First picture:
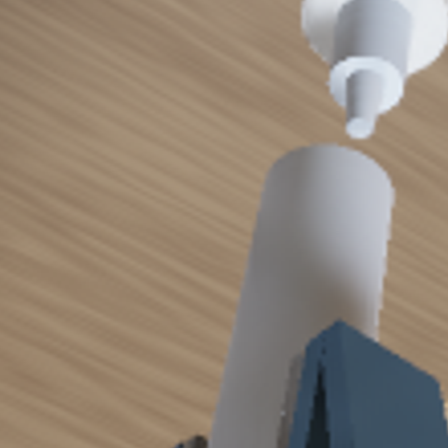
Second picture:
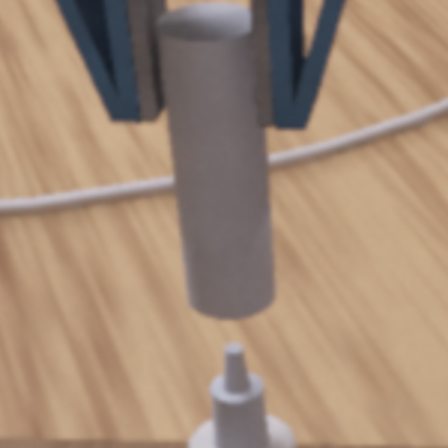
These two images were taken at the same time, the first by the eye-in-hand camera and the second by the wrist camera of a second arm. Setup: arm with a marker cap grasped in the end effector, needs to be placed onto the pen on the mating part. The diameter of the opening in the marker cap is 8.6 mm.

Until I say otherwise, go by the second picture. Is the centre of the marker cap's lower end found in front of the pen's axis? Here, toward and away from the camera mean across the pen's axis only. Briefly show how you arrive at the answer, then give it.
The second picture: leading end at (231, 297), pen at (233, 348)
The first picture: leading end at (328, 190), pen at (359, 128)
Let g be the gap along the axis, d the offset away from the second picture's camera, and s the offset to the right in the second picture
s ≈ 0.3 mm
In the second picture it looks 6.4 mm out along the axis: 0.84 g + 0.55 d = 6.4
In the first picture it looks -1.9 mm across the axis (right is positive): 0.94 d - 0.33 s = -1.9
Solving: g = 8.9 mm, d = -1.9 mm
Answer: Yes
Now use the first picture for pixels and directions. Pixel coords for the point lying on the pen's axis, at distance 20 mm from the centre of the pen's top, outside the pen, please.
(335, 291)
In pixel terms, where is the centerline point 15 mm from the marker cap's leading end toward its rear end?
(306, 321)
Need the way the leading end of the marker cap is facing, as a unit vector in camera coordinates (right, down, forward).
[0.01, -0.56, 0.83]
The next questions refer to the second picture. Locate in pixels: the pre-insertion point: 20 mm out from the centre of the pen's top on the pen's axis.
(221, 210)
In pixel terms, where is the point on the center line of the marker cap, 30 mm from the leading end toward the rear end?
(211, 63)
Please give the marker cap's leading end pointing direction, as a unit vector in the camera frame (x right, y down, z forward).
[0.02, 0.74, 0.67]
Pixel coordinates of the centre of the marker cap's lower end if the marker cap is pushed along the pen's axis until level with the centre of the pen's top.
(236, 355)
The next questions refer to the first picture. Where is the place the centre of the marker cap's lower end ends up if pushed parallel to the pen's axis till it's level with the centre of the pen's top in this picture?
(339, 123)
